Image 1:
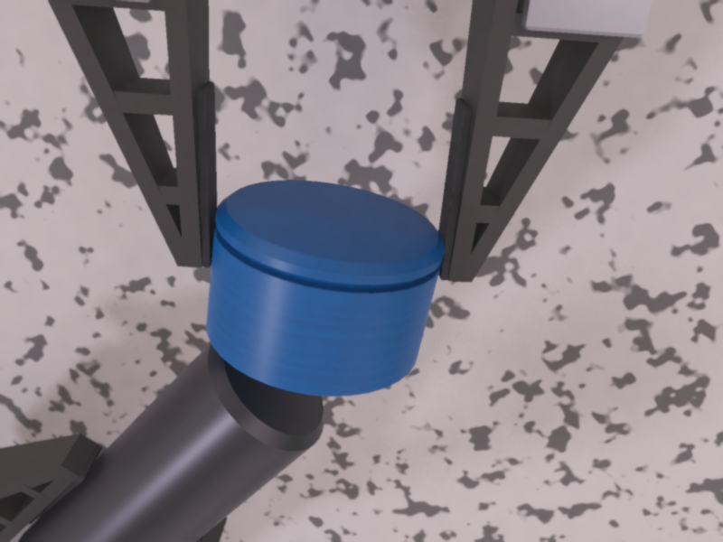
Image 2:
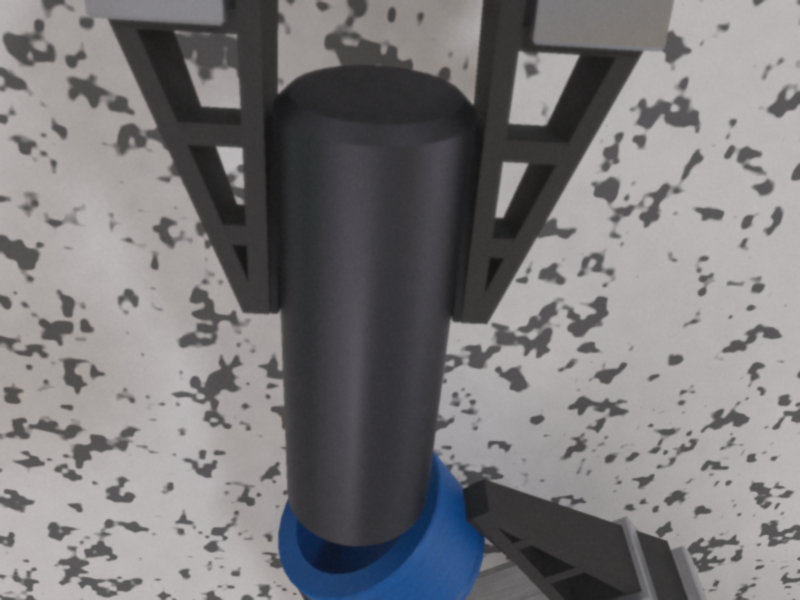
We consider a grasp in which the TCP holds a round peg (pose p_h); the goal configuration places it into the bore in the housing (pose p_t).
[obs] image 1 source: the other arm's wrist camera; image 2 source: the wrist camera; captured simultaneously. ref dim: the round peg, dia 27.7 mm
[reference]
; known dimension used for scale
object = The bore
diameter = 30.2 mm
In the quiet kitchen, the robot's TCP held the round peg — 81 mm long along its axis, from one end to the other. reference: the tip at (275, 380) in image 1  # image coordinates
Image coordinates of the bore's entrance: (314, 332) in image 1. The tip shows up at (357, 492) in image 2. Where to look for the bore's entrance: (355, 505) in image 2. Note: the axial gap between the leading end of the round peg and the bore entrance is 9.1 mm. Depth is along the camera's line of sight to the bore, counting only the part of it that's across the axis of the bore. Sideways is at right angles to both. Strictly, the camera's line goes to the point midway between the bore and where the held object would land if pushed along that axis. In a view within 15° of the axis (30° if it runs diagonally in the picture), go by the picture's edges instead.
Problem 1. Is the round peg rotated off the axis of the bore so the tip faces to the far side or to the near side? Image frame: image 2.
far side
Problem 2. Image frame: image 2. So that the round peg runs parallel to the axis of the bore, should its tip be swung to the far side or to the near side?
near side
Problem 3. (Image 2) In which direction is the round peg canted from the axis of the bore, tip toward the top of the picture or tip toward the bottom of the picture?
down
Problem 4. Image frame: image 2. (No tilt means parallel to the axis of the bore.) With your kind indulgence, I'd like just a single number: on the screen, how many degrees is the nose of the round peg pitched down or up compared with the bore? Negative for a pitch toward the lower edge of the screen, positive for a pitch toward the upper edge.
-28°
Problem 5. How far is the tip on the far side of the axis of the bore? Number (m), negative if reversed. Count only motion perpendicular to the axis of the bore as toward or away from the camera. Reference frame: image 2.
-0.007
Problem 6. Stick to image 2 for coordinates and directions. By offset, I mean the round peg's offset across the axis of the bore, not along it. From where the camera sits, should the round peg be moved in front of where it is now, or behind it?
behind
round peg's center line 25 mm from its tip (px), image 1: (200, 449)
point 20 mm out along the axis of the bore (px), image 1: (299, 416)
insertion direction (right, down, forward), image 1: [0.17, -0.89, -0.41]
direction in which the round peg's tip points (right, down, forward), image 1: [0.67, -0.64, -0.39]
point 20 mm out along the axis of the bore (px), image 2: (304, 455)
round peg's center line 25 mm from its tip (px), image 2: (361, 400)
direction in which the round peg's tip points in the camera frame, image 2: [-0.06, 0.82, 0.57]
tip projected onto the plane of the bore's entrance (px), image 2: (379, 514)
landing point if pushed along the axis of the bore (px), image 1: (281, 339)
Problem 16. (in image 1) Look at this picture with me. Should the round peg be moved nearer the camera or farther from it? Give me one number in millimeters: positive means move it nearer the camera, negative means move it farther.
-4 mm
